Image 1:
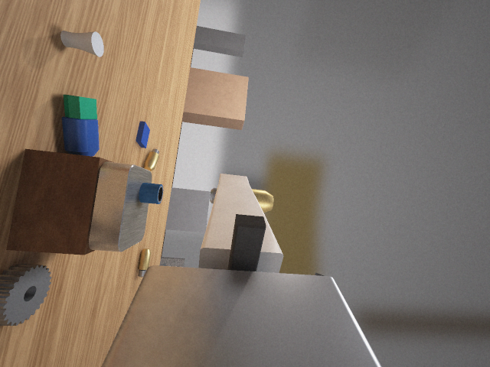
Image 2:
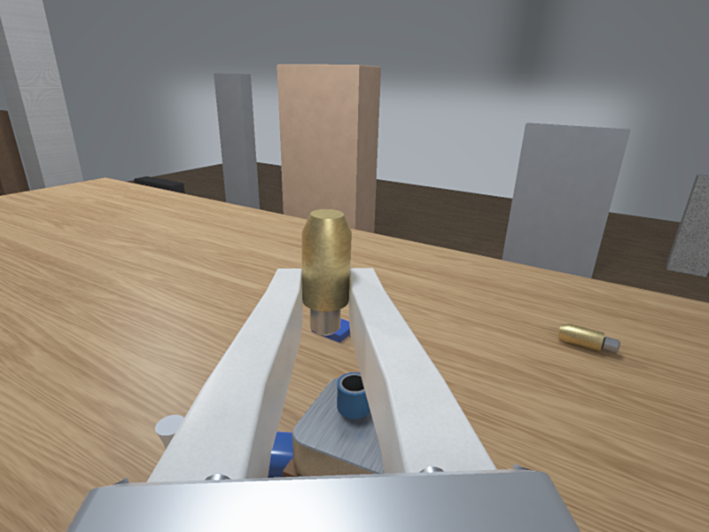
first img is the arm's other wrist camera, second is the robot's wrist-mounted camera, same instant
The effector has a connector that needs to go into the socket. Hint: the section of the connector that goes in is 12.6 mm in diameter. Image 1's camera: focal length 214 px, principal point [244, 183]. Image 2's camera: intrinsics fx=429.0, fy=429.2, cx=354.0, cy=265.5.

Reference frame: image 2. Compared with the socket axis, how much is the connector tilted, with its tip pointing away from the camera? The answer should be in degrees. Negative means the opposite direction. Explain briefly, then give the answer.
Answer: If it were straight, the connector would be seen about 58° from end-on
It's seen about 58° from end-on
Its back end leans 58 - 58 = 0°
Final answer: 0
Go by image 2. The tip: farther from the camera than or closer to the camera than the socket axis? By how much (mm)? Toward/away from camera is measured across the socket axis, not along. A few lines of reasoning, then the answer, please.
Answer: Image 2: tip at [325, 329], socket at [354, 383]
Image 1: tip at [210, 195], socket at [160, 194]
Let g be the gap along the axis, d the offset away from image 2's camera, and s the offset to the right in image 2
s ≈ -13.8 mm
In image 2 it looks 21.1 mm out along the axis: 0.78 g + 0.62 d + 0.02 s = 21.1
In image 1 it looks 36.8 mm out along the axis: 0.97 g + 0.23 d + 0.11 s = 36.8
Solving: g = 44.6 mm, d = -21.7 mm
Final answer: 21.7 mm closer
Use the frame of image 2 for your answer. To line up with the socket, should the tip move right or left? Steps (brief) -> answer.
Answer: Tip at [325, 329], socket at [354, 383]
Gap along the axis ≈ 44.6 mm
Pushed straight in, it lands at [325, 413]
Its miss has a component of 28.6 px left
Scale that way ≈ 2.08 px/mm
Offset = 28.6 / 2.08 = 13.8 mm
Final answer: Right
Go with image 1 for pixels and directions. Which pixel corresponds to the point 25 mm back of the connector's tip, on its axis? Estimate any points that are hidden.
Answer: [241, 199]
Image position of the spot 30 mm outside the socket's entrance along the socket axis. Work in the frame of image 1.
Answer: [194, 197]
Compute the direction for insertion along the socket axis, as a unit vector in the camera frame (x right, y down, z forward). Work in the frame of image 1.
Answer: [-0.99, -0.11, -0.11]
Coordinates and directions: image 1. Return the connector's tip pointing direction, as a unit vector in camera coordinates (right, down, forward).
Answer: [-0.98, -0.13, -0.11]
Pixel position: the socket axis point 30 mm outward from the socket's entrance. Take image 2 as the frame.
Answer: [356, 332]
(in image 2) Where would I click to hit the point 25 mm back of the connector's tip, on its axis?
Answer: [326, 275]
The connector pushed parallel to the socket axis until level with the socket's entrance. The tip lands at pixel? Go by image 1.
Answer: [152, 189]
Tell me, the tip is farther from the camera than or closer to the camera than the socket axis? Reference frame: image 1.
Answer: Closer
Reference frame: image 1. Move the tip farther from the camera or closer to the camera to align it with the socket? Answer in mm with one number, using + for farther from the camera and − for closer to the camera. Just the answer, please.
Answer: 25.3
